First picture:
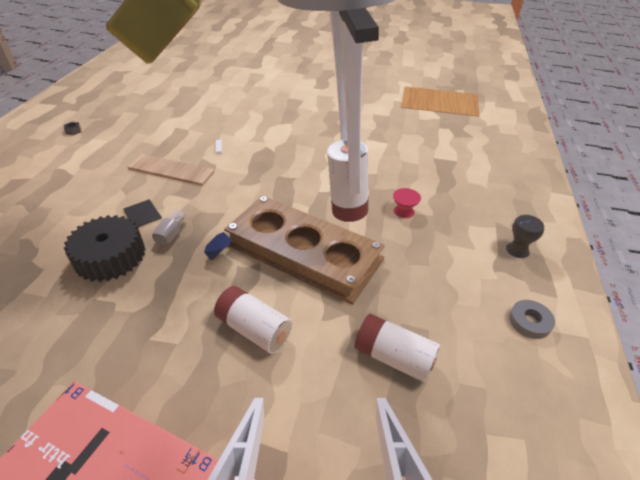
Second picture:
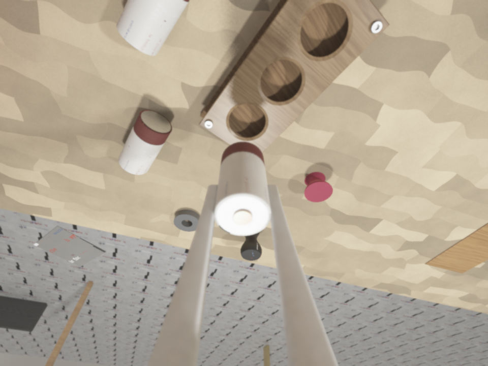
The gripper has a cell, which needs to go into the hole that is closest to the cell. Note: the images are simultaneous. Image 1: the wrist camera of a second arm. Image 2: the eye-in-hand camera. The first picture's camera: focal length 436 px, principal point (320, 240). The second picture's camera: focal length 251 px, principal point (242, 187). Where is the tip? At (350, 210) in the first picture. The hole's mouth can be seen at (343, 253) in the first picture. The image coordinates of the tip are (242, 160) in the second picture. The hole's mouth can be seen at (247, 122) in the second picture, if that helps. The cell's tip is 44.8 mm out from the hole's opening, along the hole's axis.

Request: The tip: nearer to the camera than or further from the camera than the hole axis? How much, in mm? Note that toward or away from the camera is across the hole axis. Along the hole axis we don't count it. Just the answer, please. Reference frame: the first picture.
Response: Nearer, 1 mm
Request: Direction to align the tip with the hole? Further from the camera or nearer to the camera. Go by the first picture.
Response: Further
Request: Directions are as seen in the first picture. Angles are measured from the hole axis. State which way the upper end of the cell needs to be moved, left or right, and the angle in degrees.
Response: Right, 6 degrees
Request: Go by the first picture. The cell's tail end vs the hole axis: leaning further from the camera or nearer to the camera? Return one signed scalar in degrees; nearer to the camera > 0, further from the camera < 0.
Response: -1
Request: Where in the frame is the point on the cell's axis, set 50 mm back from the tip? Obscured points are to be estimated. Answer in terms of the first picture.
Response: (347, 149)
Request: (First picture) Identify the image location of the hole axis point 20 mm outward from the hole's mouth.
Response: (344, 234)
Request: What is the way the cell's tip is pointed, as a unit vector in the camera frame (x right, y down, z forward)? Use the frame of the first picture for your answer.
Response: [0.08, 0.73, 0.67]
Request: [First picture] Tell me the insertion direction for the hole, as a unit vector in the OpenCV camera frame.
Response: [-0.02, 0.72, 0.69]
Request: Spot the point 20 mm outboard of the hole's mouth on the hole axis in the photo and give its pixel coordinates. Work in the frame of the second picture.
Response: (246, 136)
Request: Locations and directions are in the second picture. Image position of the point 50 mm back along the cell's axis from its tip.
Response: (242, 216)
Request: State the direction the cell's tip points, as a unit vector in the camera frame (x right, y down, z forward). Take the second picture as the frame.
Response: [0.00, -0.59, 0.80]
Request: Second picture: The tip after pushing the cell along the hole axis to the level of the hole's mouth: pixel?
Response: (244, 125)
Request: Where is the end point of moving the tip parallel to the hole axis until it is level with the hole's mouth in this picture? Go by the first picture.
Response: (346, 254)
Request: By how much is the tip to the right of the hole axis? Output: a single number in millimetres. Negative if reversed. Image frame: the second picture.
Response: -2
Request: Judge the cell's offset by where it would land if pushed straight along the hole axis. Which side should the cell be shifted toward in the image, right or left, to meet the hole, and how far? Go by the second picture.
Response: Right, 2 mm
